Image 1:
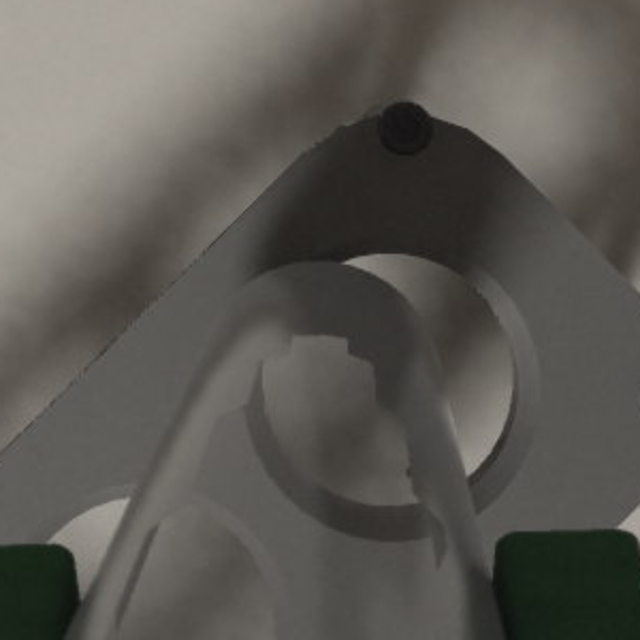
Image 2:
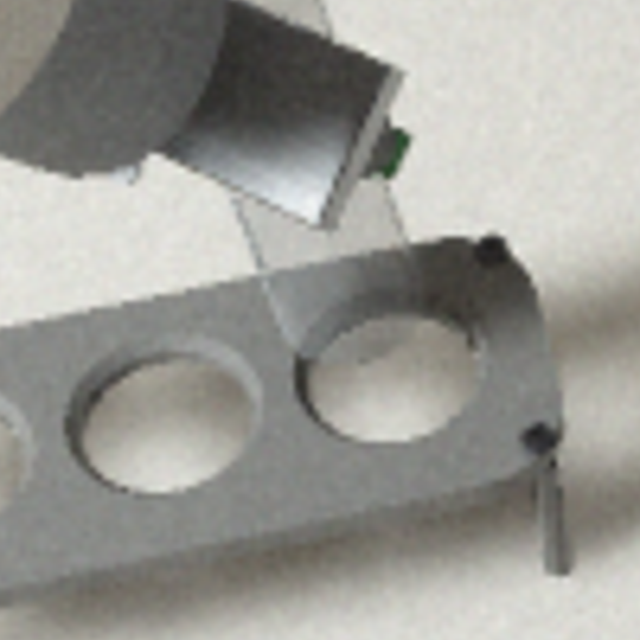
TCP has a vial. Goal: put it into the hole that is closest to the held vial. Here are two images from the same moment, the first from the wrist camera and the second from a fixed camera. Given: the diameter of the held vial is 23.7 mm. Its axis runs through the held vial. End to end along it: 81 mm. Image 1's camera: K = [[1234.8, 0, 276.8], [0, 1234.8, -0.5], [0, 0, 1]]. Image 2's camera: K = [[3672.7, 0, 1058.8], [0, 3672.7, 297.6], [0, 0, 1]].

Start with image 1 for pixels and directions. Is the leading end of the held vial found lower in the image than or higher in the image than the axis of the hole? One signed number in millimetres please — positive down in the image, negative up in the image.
-2.6
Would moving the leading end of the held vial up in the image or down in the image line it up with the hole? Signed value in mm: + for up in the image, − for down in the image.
-2.6
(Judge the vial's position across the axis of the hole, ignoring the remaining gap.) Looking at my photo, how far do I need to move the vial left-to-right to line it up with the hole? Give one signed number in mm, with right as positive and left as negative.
+7.6 mm
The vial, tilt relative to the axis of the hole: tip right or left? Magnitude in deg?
right, 3°
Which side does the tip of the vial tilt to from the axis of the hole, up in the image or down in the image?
up
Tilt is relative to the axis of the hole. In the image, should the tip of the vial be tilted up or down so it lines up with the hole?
down
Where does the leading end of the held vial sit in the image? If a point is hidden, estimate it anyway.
[319, 379]
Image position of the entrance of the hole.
[391, 387]
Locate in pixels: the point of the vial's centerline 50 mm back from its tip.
[293, 631]
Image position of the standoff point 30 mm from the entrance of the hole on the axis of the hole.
[421, 473]
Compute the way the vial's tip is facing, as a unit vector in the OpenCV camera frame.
[0.07, 0.01, 1.00]
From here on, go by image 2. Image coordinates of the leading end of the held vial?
[354, 307]
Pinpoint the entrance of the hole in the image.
[390, 365]
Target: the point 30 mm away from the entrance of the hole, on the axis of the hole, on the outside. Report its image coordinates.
[366, 253]
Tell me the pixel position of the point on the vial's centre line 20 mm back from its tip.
[326, 235]
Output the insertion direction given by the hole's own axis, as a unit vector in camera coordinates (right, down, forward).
[-0.02, 0.59, 0.81]
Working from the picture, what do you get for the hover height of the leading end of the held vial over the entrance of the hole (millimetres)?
7.7 mm
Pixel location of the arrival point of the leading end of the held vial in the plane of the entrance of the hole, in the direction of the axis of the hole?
[360, 335]
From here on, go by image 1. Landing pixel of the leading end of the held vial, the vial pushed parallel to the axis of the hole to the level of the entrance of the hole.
[318, 362]
